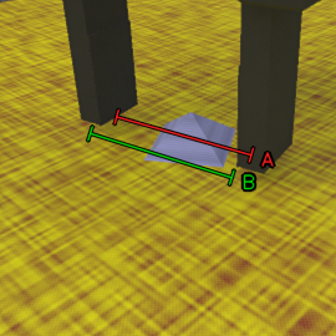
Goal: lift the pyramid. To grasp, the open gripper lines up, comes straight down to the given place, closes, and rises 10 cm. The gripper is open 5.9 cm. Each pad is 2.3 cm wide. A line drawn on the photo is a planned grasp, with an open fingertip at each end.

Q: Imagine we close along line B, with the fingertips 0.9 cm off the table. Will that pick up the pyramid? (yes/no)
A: no
